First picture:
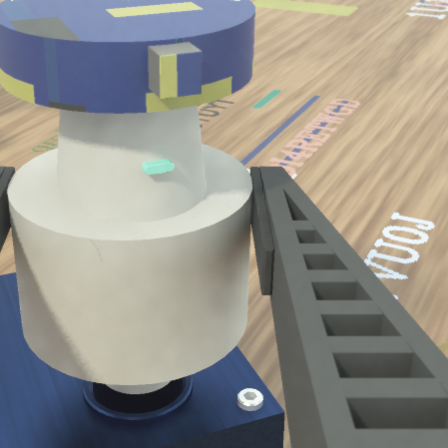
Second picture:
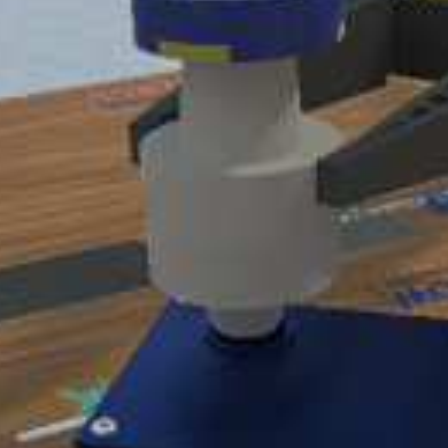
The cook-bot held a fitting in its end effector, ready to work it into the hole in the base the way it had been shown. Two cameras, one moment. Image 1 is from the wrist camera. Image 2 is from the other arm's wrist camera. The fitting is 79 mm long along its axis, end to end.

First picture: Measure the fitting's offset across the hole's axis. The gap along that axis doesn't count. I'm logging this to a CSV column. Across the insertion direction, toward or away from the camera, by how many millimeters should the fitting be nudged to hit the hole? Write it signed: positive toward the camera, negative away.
1.6
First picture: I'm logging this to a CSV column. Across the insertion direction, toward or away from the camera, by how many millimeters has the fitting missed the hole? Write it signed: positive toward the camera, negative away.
-1.6
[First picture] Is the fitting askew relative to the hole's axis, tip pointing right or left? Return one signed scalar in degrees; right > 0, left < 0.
-1
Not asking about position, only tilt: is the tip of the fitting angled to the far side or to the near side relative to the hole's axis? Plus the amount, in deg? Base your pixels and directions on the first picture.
0 degrees
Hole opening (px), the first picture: (137, 380)
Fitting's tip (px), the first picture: (137, 368)
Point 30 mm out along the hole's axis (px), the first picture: (131, 261)
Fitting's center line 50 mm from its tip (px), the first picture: (130, 158)
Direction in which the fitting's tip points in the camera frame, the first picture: [0.00, 0.90, 0.44]
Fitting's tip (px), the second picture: (245, 322)
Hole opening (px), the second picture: (249, 326)
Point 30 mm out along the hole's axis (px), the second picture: (247, 212)
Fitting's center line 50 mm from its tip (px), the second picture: (240, 119)
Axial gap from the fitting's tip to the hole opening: 1.9 mm
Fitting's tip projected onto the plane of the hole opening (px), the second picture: (245, 329)
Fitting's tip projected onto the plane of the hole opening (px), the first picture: (137, 375)
